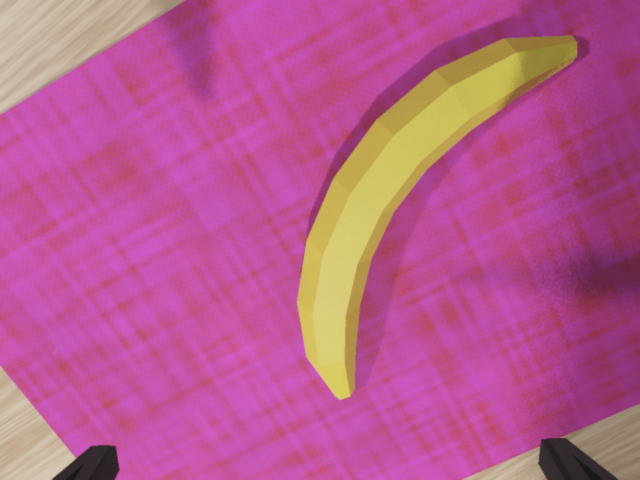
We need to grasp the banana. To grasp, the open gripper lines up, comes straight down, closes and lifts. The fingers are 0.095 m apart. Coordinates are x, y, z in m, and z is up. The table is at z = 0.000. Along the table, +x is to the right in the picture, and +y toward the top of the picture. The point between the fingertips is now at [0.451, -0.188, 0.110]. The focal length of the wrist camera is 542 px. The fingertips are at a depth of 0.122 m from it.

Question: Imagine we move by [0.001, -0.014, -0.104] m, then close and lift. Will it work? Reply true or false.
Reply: true
